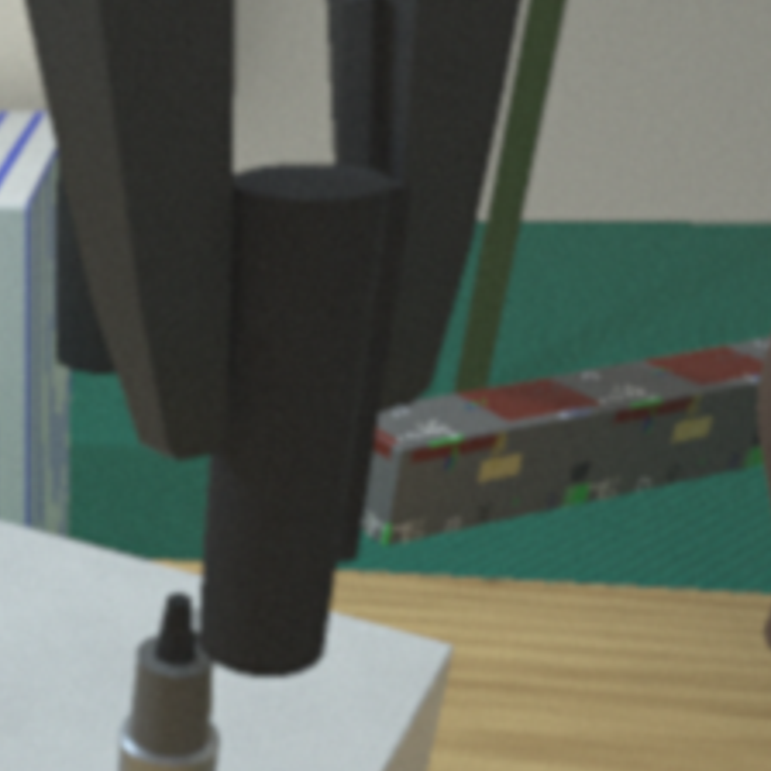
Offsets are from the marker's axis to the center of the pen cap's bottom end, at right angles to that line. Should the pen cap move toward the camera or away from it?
away
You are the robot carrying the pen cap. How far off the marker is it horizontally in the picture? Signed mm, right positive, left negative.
+10 mm
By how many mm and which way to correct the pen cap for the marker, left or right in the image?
10 mm left
